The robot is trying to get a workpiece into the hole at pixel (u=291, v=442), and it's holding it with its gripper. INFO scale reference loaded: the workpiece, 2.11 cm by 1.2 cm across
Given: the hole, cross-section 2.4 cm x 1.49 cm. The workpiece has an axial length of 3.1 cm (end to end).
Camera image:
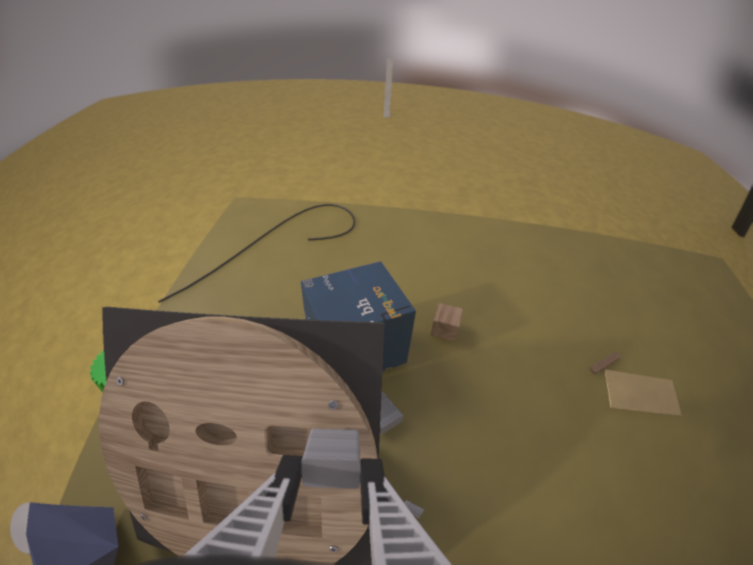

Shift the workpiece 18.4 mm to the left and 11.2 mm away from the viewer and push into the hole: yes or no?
Yes. It's already straight, so go ahead.

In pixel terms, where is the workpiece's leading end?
(334, 441)

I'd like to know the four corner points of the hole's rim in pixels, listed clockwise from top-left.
(265, 426), (317, 430), (317, 458), (267, 454)

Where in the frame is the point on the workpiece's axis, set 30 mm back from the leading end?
(331, 473)

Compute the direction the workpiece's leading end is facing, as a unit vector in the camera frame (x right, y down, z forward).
[-0.06, 0.01, 1.00]

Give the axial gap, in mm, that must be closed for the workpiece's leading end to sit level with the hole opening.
8.0 mm

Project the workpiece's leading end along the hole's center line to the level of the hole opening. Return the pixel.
(336, 434)

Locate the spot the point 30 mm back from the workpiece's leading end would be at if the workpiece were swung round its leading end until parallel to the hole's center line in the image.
(328, 475)

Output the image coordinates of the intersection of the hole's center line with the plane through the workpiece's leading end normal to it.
(288, 450)
